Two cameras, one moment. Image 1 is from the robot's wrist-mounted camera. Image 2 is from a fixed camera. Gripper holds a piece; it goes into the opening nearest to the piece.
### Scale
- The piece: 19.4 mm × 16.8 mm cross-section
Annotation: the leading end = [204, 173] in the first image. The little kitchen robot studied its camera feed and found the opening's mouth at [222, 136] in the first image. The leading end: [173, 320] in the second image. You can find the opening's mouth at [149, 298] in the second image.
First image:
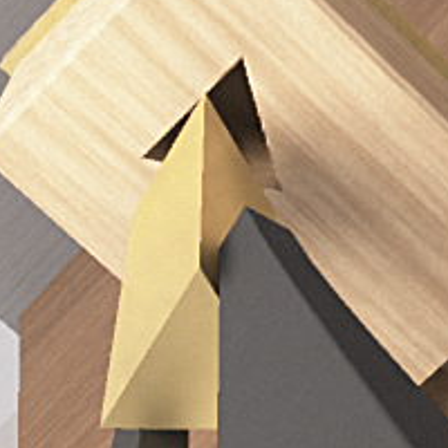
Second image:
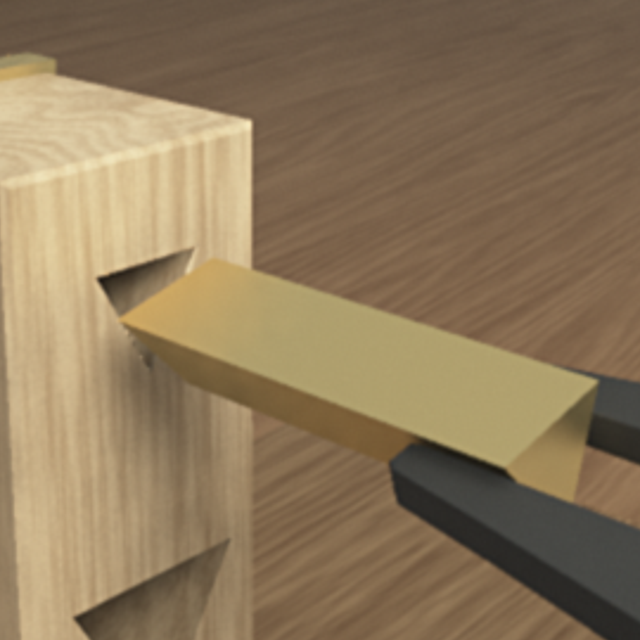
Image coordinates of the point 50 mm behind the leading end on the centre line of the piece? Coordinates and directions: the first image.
[200, 312]
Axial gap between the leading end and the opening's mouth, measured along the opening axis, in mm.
9.3 mm
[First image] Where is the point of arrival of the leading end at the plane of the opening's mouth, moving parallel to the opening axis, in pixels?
[205, 154]
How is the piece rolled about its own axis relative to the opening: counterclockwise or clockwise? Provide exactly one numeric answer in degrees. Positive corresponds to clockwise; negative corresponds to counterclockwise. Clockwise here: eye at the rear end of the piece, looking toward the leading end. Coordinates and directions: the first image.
-14
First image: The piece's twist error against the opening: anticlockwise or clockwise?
The twist error is anticlockwise.
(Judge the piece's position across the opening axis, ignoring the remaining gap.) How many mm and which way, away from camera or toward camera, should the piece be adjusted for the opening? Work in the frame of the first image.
2.5 mm toward the camera.
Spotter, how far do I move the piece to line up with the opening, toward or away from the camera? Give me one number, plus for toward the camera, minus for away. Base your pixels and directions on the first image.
+2.5 mm
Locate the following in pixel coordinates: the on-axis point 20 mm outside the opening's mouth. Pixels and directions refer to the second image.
[242, 332]
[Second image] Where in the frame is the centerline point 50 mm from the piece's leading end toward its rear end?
[446, 420]
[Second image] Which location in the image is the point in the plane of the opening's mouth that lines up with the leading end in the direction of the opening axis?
[131, 305]
